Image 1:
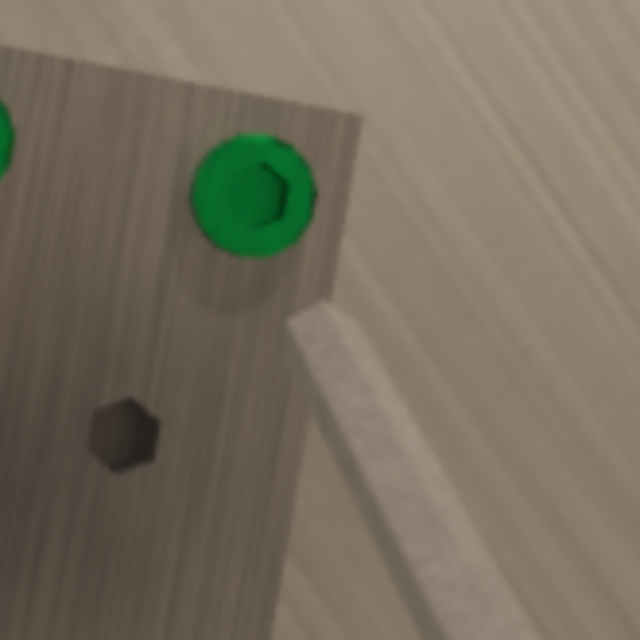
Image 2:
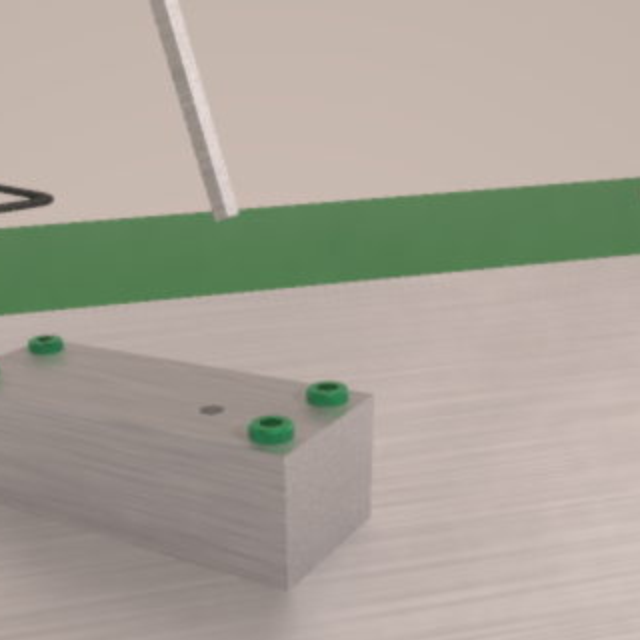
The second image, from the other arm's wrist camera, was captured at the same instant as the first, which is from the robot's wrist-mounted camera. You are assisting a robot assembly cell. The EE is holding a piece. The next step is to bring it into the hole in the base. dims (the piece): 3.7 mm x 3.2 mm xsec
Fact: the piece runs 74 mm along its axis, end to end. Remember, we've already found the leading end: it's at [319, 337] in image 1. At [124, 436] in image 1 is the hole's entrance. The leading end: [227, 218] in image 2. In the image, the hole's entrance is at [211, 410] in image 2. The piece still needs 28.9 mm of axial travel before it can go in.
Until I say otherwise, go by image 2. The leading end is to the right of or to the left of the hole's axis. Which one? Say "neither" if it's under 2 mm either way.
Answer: Right

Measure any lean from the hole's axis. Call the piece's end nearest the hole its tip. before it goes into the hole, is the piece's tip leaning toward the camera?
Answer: yes

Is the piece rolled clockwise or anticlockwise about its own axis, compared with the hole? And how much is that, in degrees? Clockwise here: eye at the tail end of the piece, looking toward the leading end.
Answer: 11.1° anticlockwise

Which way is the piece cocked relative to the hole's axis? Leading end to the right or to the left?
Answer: Right

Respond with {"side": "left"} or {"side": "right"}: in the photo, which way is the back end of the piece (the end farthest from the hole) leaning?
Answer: {"side": "left"}

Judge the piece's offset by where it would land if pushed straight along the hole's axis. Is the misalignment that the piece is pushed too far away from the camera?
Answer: No

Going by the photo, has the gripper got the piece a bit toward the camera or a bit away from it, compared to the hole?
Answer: A bit toward the camera, 6.6 mm.

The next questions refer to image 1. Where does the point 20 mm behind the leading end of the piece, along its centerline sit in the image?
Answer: [410, 510]

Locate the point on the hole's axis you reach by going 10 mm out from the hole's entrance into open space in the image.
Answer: [155, 451]

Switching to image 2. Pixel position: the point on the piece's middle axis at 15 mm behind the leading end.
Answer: [190, 94]

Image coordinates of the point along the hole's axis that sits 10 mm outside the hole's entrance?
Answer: [206, 346]

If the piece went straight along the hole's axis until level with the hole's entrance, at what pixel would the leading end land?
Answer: [239, 424]

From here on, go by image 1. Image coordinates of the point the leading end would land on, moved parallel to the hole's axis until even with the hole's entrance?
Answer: [199, 313]

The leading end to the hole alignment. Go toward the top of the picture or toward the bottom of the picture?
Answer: Down

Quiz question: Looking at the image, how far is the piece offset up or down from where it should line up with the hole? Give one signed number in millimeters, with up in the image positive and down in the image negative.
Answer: +6.6 mm
